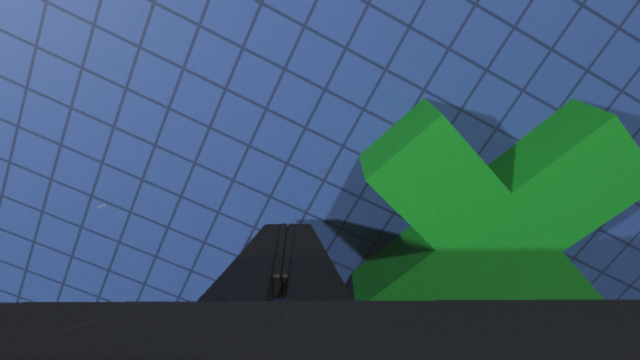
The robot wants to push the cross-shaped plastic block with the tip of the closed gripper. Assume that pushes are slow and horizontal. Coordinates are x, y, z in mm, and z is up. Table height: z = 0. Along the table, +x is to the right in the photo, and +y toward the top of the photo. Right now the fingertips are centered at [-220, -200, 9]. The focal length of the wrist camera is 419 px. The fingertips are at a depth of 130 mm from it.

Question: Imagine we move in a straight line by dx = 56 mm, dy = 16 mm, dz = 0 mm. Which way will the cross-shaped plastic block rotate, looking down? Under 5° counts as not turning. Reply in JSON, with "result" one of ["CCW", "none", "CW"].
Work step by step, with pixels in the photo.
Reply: The push goes from [288, 233] to [475, 187].
In the photo, it goes mostly right.
The center of mass is at [486, 233].
The push's line passes above the center of mass.
Pushing right, above the center of mass, turns it clockwise.
Answer: {"result": "CW"}

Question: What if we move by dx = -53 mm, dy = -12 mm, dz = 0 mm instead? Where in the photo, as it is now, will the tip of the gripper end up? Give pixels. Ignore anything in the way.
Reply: [123, 267]

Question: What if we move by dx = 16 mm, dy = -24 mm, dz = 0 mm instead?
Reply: [339, 296]

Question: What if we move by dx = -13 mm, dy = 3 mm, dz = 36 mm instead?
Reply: [218, 303]

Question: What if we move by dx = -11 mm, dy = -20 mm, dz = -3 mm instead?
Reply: [257, 280]
